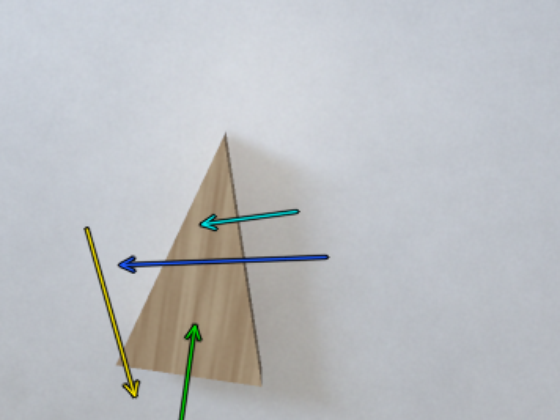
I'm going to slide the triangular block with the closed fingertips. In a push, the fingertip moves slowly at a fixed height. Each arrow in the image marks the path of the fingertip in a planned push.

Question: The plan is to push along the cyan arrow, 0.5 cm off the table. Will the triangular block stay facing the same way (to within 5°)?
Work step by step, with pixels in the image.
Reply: The push goes from [297, 211] to [202, 224].
In the image, it goes mostly left.
The center of mass is at [201, 293].
The push's line passes above the center of mass.
Pushing left, above the center of mass, turns it counterclockwise.
Answer: No.
